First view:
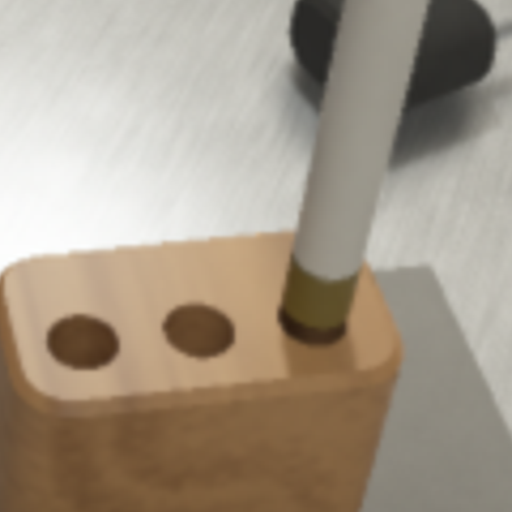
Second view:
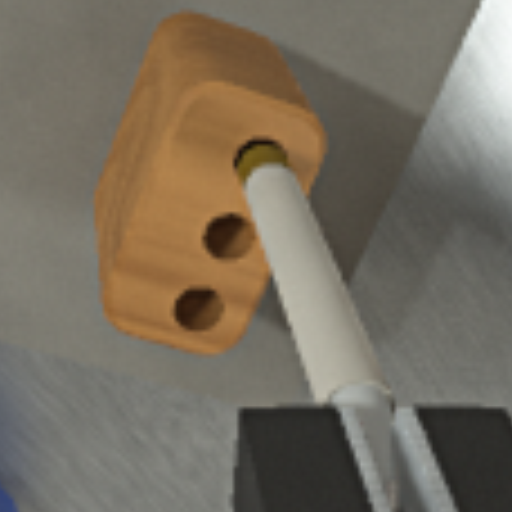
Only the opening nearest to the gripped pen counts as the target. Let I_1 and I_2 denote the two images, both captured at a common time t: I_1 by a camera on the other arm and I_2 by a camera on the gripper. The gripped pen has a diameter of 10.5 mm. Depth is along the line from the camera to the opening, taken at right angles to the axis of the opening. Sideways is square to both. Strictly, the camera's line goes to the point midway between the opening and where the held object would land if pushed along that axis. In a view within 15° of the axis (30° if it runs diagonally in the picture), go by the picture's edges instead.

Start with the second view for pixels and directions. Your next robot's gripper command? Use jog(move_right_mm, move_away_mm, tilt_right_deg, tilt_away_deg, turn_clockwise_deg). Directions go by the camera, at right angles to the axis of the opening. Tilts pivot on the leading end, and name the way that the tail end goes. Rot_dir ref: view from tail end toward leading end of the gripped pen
jog(0.0, 0.0, 0, 0, 0)
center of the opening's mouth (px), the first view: (312, 319)
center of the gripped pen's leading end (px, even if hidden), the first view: (315, 306)
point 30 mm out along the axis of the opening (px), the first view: (346, 171)
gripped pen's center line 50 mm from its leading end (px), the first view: (375, 45)
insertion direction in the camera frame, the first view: [-0.07, 0.77, 0.63]
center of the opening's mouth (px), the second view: (260, 162)
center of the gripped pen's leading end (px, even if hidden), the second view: (263, 167)
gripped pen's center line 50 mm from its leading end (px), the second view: (308, 281)
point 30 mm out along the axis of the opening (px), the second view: (285, 224)
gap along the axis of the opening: 2.7 mm
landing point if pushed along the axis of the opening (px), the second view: (260, 162)
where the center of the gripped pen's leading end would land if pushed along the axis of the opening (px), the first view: (312, 319)
